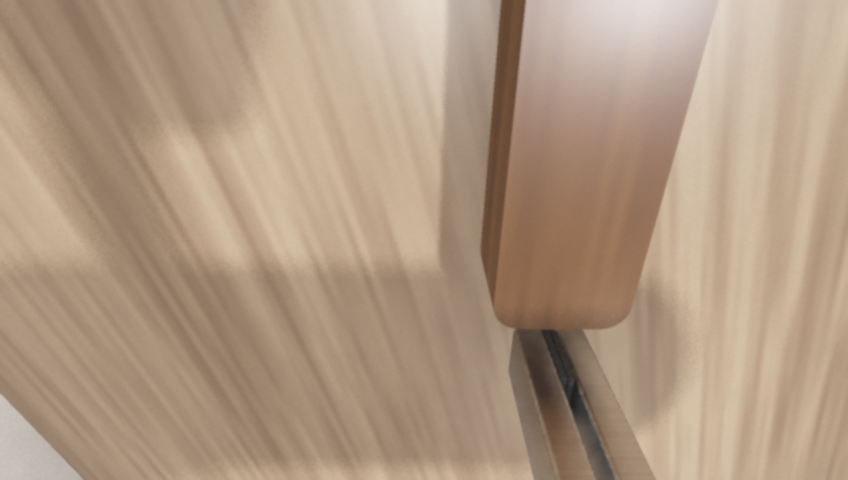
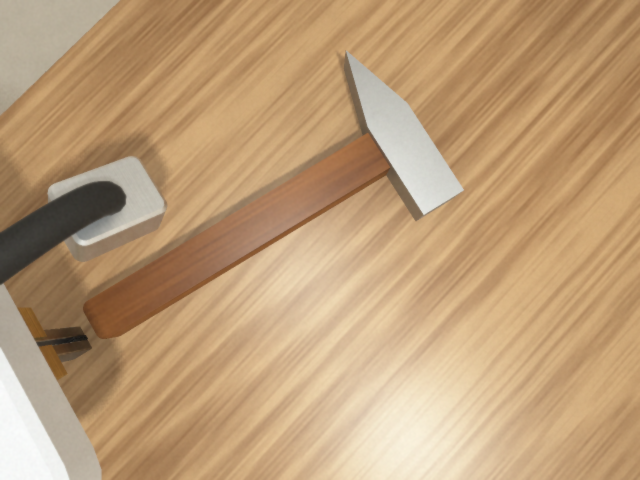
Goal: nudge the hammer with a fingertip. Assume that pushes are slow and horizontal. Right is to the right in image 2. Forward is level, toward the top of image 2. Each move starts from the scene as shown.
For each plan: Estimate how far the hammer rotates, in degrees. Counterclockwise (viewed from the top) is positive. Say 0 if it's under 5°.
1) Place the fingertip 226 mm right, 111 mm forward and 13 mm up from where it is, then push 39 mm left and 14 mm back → -8
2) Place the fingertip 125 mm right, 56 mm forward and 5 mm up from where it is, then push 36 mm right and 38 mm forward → -16
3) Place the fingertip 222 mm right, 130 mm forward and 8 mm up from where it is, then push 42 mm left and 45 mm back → -22
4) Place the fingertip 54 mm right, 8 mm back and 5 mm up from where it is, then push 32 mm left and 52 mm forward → -14
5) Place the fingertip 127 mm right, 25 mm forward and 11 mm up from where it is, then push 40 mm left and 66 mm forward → -29
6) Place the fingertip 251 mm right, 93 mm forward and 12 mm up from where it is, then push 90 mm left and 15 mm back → -51
